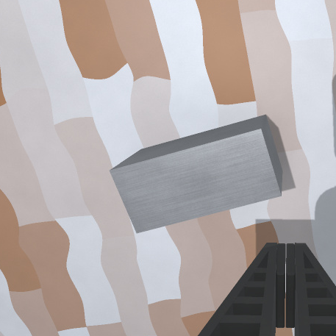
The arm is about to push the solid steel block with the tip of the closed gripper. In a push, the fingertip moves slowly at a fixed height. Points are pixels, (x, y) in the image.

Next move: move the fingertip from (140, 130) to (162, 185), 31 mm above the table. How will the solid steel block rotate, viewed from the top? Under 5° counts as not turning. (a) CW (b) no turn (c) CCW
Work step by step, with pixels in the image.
In the image, it goes mostly down.
The center of mass is at (204, 170).
The push's line passes left of the center of mass.
Pushing down, left of the center of mass, turns it counterclockwise.
Answer: c
